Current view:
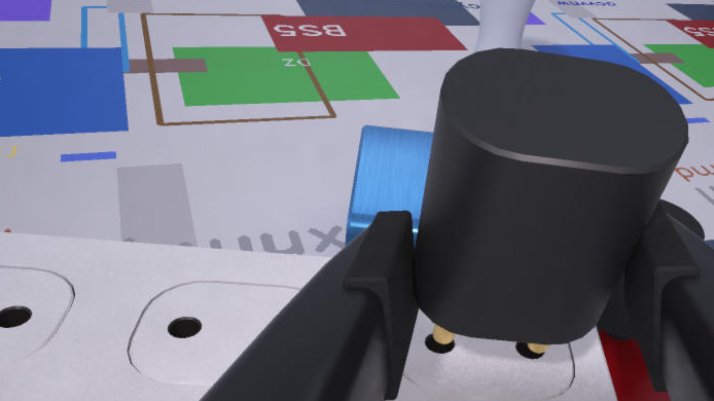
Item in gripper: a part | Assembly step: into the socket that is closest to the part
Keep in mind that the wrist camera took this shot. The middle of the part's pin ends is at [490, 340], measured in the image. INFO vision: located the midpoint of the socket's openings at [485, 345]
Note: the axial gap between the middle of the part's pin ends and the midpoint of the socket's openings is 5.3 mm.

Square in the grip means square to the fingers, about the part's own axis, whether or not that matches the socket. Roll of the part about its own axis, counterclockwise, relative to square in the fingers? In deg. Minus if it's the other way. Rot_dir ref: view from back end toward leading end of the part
-1.2

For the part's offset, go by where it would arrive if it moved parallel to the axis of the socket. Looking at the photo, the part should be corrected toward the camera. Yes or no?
No

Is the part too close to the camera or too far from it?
Too close

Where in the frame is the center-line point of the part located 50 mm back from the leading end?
[545, 173]

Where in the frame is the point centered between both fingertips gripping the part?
[519, 257]

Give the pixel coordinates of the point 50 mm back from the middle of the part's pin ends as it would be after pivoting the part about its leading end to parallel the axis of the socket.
[536, 116]

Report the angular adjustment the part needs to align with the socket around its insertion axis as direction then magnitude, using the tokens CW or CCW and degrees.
CCW 2.5

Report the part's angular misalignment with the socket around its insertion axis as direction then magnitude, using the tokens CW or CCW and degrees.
CW 2.5

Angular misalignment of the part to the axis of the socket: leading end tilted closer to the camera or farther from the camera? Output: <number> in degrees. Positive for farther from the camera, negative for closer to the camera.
17.2

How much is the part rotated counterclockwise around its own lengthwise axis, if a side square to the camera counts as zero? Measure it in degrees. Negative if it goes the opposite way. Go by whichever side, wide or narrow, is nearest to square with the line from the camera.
15.1

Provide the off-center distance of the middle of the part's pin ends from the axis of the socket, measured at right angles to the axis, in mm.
4.0 mm
